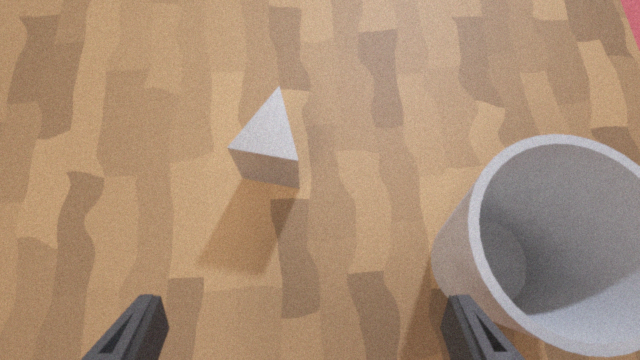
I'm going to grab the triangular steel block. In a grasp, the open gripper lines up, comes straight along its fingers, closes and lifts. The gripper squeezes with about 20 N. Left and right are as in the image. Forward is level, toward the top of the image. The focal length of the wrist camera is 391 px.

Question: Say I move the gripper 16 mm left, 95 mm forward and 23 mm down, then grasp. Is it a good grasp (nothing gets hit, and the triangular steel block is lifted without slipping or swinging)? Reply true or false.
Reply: false

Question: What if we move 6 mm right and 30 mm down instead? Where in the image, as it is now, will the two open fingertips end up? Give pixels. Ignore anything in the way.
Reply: [211, 310] and [432, 310]
